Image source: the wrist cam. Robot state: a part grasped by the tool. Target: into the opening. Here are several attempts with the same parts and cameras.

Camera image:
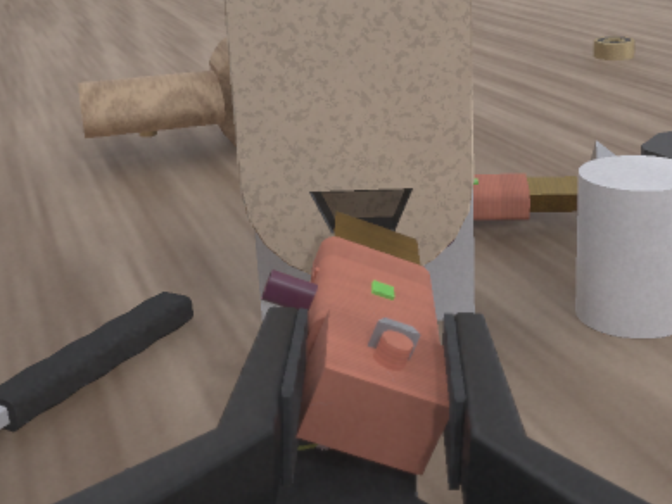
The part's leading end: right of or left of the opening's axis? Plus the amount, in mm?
Right, 2 mm
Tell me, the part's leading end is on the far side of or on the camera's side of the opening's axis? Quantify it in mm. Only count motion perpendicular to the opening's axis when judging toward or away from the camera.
Far side, 2 mm

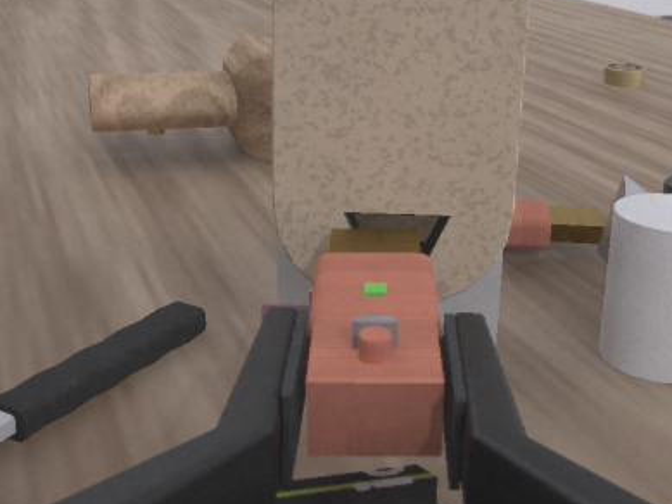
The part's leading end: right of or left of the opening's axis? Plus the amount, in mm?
Left, 4 mm
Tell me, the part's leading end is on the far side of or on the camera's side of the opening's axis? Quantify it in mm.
Far side, 1 mm

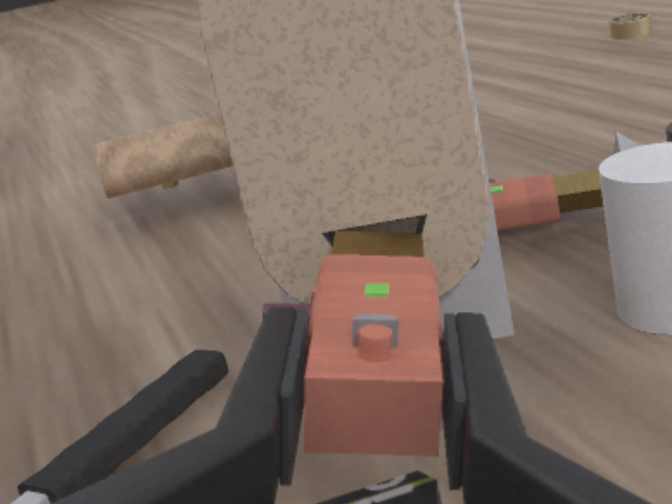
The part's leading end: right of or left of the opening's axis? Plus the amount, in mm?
0 mm
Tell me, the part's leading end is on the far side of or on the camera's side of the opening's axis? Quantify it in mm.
0 mm

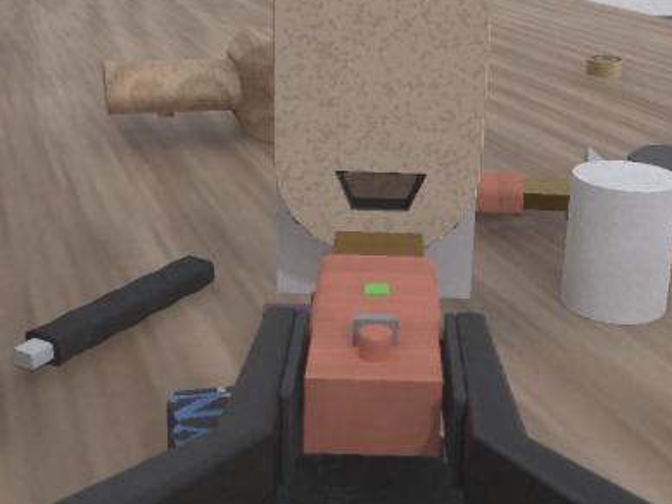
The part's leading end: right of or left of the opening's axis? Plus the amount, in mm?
0 mm
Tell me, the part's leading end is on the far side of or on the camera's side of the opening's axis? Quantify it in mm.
0 mm

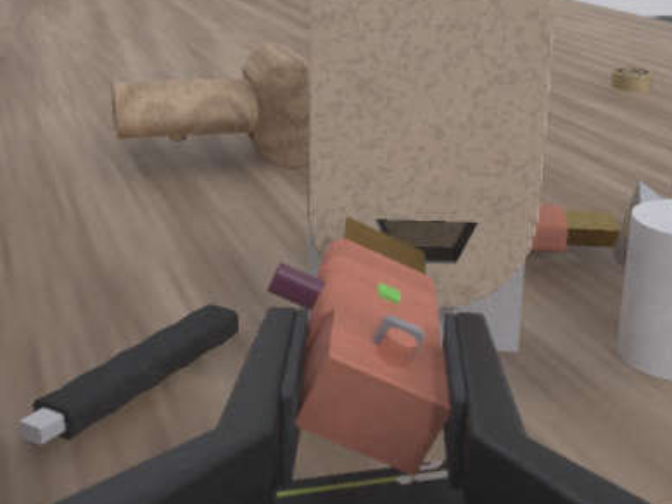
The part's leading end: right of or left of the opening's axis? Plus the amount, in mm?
Left, 8 mm
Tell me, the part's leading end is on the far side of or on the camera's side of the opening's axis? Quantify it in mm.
Camera's side, 3 mm

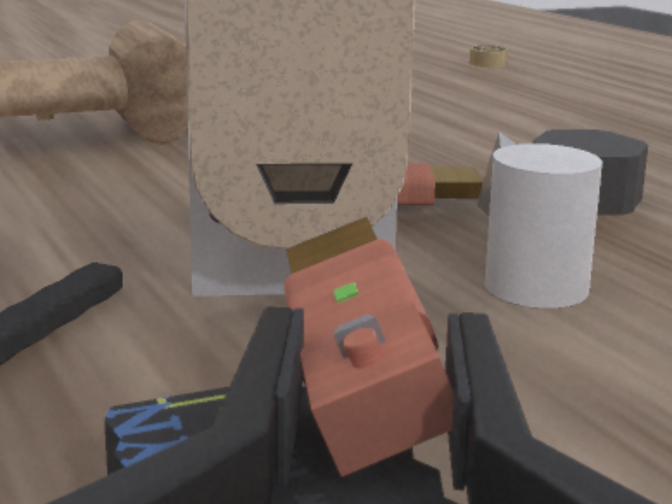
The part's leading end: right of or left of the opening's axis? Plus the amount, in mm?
Right, 2 mm
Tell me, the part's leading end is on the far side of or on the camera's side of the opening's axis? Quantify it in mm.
Far side, 4 mm

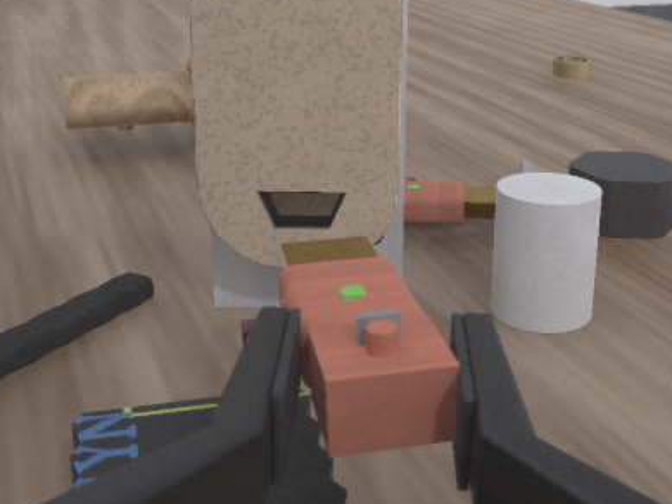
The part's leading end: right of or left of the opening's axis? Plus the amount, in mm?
Right, 6 mm
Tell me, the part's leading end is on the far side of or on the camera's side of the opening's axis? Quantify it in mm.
Camera's side, 6 mm

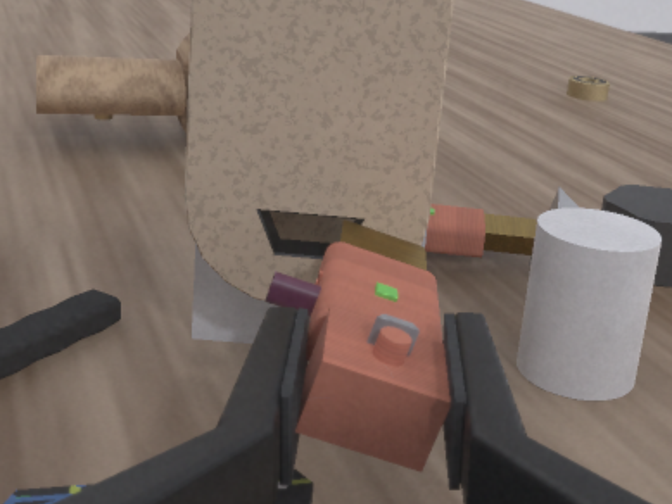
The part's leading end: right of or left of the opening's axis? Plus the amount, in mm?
Right, 12 mm
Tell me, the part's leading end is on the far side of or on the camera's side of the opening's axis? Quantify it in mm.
0 mm
